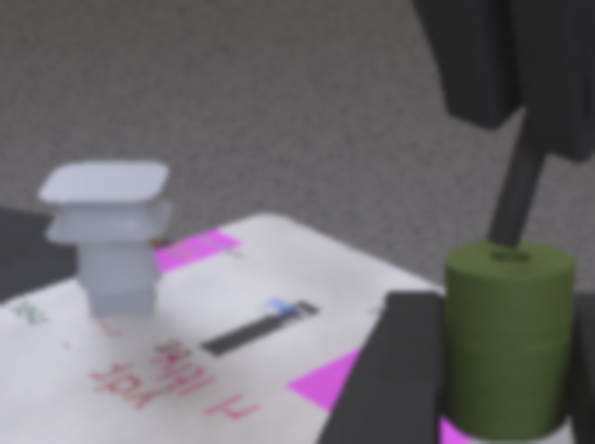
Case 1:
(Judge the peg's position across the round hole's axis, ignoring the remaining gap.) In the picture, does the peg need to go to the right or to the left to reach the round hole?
It needs to go to the right.
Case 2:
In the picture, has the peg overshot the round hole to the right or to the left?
It has overshot to the left.
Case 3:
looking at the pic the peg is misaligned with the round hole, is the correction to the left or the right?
to the right
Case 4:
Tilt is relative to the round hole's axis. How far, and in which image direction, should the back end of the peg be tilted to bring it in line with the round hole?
15° to the left
